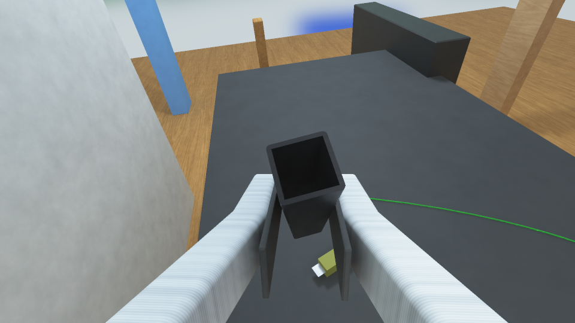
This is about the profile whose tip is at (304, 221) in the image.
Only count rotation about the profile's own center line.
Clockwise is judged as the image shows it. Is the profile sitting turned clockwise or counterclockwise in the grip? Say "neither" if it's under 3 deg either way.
counterclockwise

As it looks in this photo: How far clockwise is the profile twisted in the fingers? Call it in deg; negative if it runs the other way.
-16
